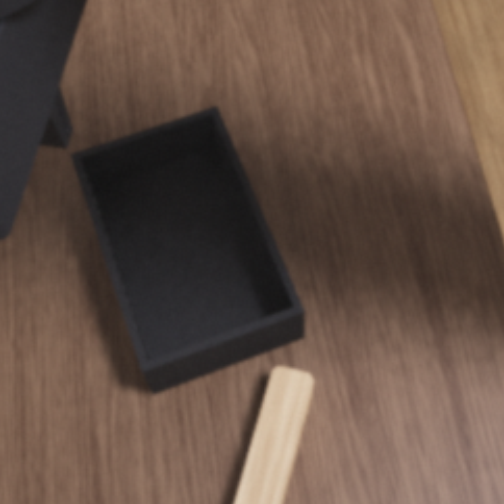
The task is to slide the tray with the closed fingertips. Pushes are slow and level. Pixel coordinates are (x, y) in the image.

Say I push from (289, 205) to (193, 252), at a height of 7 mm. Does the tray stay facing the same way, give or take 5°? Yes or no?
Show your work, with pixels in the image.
In the image, it goes mostly left.
The center of mass is at (187, 249). Projected to the push's height, it's at (188, 254).
The push's line passes through the center of mass.
Pushing left, through the center of mass, slides it with almost no turn.
Answer: Yes
